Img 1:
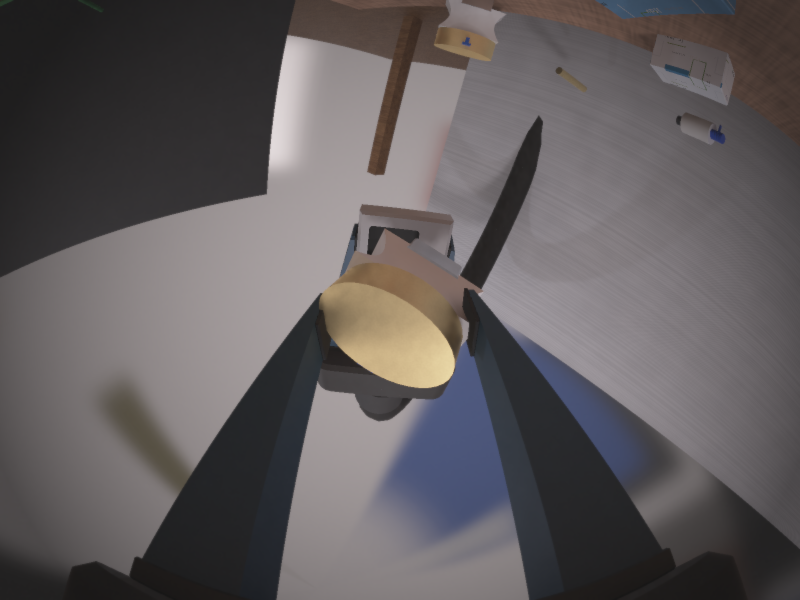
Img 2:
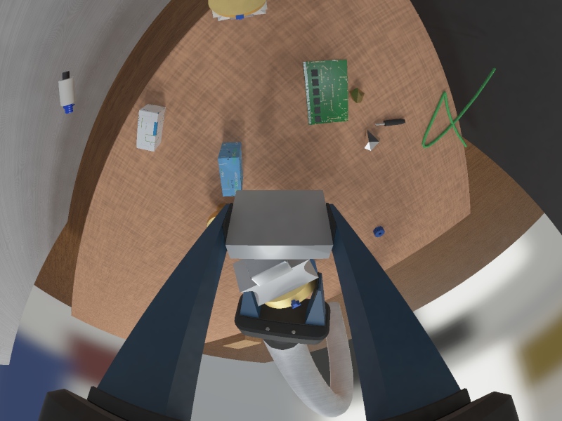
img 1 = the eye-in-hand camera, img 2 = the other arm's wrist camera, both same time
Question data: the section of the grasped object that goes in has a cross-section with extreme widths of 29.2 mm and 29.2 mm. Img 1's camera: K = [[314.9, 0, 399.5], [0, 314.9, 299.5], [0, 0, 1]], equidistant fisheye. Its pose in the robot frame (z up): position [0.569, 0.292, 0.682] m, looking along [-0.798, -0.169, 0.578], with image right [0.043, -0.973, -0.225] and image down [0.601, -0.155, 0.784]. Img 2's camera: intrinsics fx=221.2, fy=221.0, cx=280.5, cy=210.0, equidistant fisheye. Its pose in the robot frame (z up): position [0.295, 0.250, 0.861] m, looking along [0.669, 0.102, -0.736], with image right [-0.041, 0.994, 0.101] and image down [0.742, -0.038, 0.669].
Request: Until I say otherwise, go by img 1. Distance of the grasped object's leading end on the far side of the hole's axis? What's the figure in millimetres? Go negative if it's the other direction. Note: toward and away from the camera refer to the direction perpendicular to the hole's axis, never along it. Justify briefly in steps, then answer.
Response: Tip at [426, 272], hole at [391, 251]
Gap along the axis ≈ 26.5 mm
Pushed straight in, it lands at [422, 252]
Its miss has a component of 4.2 px further from the camera
Scale that way ≈ 1.49 px/mm
Offset = 4.2 / 1.49 = 2.8 mm
Final answer: 2.8

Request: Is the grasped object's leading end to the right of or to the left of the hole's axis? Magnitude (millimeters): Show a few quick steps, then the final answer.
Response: Tip at [426, 272], hole at [391, 251]
Gap along the axis ≈ 26.5 mm
Pushed straight in, it lands at [422, 252]
Its miss has a component of 30.7 px to the right
Scale that way ≈ 1.63 px/mm
Offset = 30.7 / 1.63 = 18.8 mm
Final answer: Right, 18.8 mm

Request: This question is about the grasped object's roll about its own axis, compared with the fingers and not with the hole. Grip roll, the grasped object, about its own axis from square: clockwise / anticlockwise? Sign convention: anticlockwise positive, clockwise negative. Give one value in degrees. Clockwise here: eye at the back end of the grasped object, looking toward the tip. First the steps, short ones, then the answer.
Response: Across its tip, its midline runs from [405, 258] to [448, 285]
Square in the fingers, that would run from [402, 269] to [451, 275]
So it's rolled about 28° clockwise
Final answer: -28

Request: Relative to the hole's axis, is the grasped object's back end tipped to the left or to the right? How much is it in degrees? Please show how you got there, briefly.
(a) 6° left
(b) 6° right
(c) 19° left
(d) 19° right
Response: Tip at [426, 272]
50 mm back along its center line: [396, 319]
If it were straight, that would be at [437, 327]
The difference has a component of 39.8 px to the left
At about 2.46 px/mm, that's 39.8 / 2.46 = 16.2 mm
Its back end leans asin(16.2 / 50) = 19° that way, so its tip points to the right
Final answer: c

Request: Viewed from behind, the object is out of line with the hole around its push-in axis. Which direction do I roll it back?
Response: Counterclockwise

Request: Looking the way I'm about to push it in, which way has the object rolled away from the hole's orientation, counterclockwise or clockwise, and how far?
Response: Clockwise, 20°.

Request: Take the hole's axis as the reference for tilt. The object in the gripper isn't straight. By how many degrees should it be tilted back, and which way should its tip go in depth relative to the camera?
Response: 4°, tip toward the camera

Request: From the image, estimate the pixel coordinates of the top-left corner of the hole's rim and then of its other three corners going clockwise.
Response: [369, 225], [419, 231], [412, 275], [365, 270]

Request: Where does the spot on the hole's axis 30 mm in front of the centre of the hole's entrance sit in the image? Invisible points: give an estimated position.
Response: [391, 273]

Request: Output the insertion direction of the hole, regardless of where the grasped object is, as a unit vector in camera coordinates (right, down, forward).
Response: [-0.01, -0.53, 0.85]

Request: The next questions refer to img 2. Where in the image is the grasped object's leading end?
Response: [262, 254]

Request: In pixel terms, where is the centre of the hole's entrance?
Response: [289, 234]

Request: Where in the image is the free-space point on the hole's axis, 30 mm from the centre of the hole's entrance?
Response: [288, 258]

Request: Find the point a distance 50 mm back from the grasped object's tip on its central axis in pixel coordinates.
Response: [284, 281]

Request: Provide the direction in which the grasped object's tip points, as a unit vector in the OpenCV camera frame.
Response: [-0.33, -0.64, -0.69]

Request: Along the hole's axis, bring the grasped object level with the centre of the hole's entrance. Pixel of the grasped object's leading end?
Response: [259, 232]

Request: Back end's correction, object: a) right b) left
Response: b

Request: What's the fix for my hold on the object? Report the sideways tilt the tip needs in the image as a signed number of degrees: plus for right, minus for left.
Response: 19°
